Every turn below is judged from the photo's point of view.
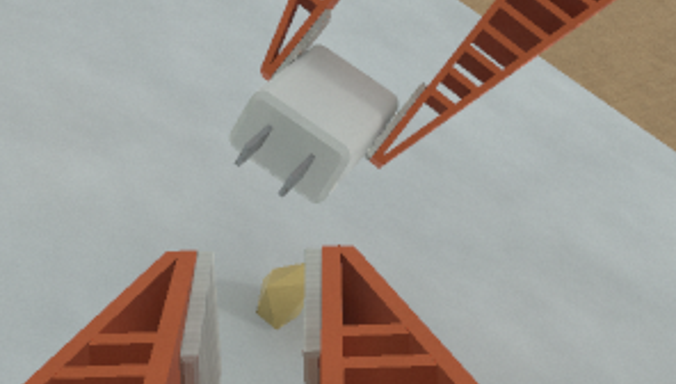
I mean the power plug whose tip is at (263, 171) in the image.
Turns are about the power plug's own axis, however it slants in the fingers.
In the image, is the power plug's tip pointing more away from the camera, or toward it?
toward
